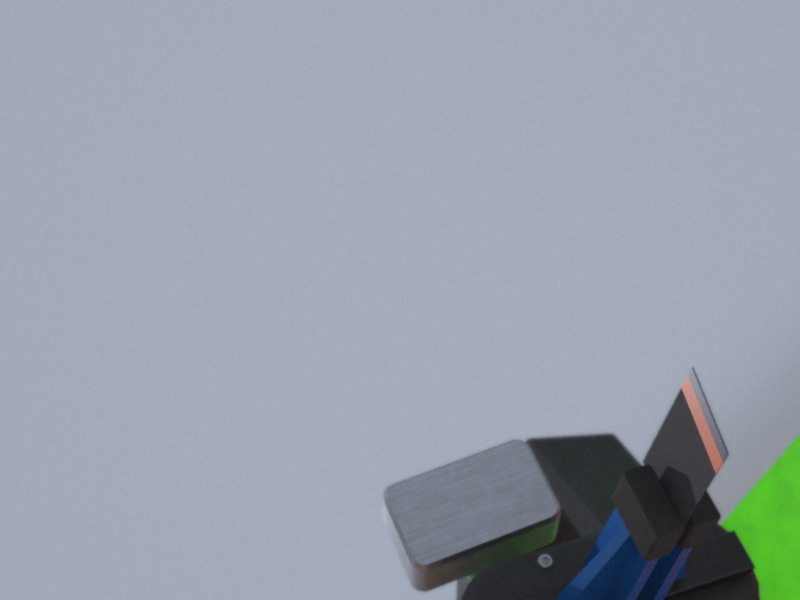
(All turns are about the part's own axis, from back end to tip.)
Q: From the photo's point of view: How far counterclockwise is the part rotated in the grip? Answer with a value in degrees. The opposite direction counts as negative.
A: -9

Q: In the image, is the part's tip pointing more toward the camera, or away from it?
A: toward
